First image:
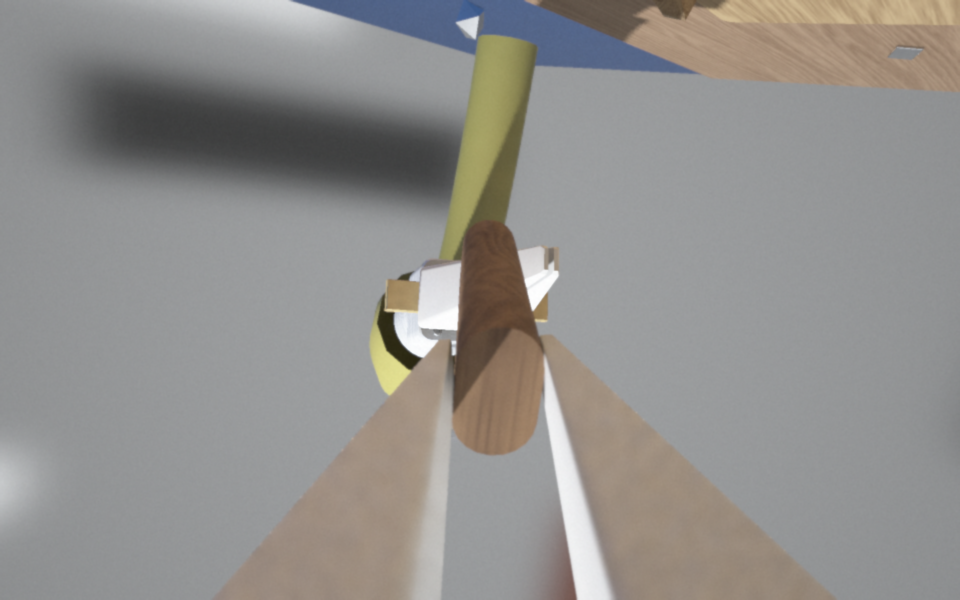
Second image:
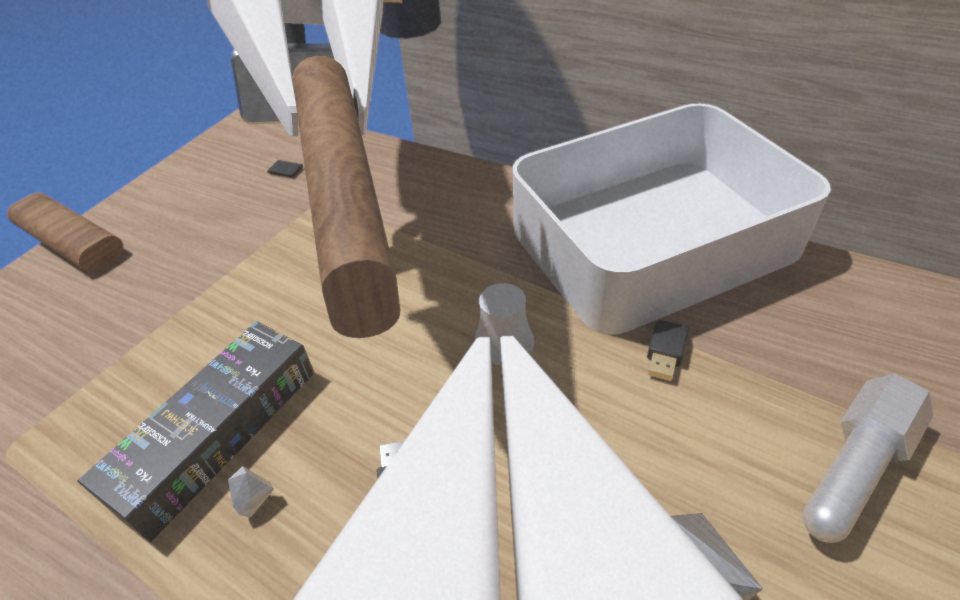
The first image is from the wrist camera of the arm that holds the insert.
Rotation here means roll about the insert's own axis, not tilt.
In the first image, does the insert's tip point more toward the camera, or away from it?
away

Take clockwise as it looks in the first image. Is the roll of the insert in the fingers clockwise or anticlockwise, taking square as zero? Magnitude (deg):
9° clockwise
